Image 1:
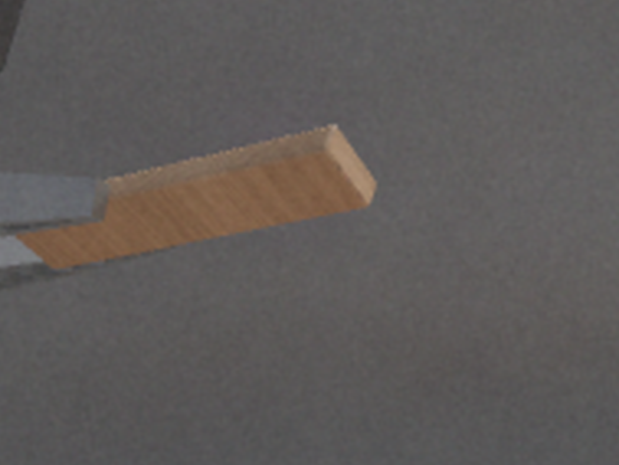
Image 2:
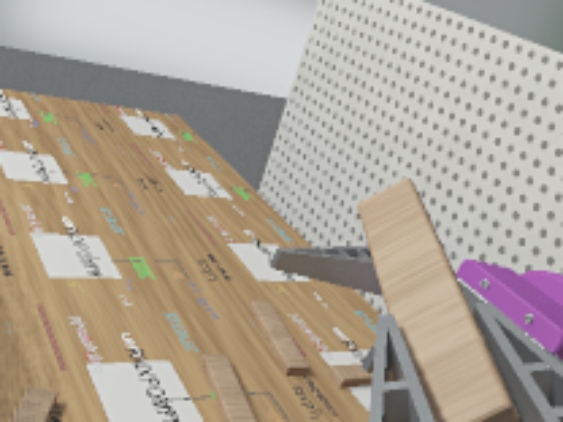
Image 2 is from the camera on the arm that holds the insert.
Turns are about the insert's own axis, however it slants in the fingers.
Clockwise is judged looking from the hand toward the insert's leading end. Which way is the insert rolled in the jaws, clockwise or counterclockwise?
counterclockwise
